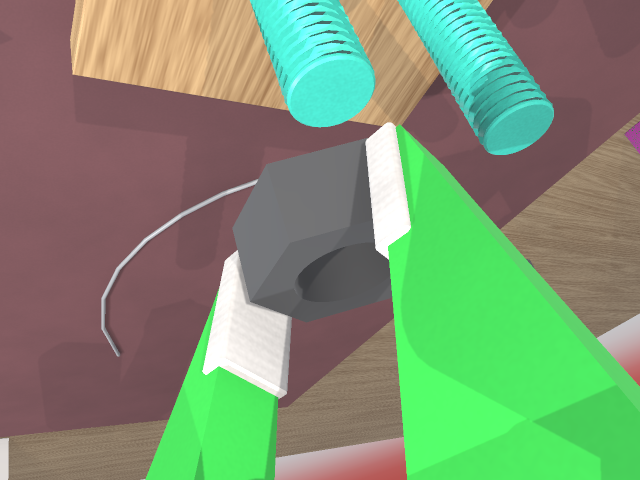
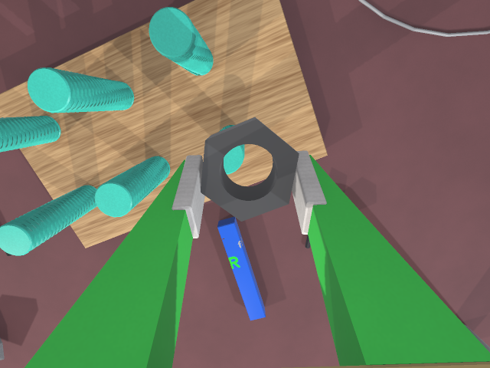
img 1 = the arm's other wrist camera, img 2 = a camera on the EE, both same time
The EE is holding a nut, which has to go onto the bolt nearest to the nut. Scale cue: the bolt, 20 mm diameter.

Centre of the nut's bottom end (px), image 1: (322, 202)
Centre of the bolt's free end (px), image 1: (332, 95)
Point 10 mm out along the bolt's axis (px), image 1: (346, 129)
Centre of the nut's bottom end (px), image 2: (248, 162)
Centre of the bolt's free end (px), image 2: (224, 155)
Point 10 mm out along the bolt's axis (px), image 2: (222, 159)
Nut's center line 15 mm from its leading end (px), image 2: (248, 171)
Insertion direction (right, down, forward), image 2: [0.00, -0.29, 0.96]
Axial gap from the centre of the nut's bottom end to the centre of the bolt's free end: 20.2 mm
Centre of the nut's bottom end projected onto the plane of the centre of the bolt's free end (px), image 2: (247, 154)
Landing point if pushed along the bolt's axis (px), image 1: (296, 130)
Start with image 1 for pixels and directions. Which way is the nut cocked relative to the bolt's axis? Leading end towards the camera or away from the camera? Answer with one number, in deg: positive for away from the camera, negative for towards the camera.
0
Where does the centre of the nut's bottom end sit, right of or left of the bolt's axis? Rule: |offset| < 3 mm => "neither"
Left
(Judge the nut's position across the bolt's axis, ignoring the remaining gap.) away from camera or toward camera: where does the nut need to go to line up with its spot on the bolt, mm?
toward camera, 5.9 mm
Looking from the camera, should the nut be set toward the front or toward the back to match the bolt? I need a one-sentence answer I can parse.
It should be set toward the front.
